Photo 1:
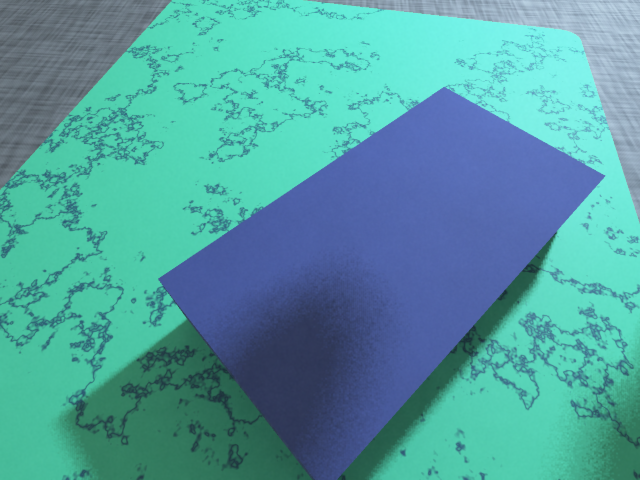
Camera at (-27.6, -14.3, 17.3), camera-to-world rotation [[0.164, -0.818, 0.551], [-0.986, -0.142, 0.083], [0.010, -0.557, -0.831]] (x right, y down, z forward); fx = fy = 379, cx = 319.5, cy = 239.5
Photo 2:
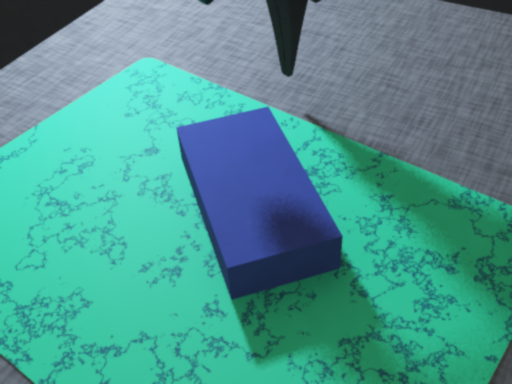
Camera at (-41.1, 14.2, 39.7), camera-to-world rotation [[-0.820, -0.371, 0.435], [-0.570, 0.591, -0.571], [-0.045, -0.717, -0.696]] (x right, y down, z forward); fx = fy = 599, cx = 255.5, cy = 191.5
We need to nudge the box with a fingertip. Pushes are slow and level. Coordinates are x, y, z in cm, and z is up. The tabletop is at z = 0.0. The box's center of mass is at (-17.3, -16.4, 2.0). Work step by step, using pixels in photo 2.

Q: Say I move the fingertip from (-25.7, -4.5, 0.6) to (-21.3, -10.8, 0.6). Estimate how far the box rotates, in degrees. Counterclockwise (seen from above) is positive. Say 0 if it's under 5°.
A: Center of mass: (251, 192)
Path: (253, 342) to (253, 262)
Looking along the push, its line passes 0.1 cm right of the center of mass.
That leaves almost no lever to turn it.
Answer: 0
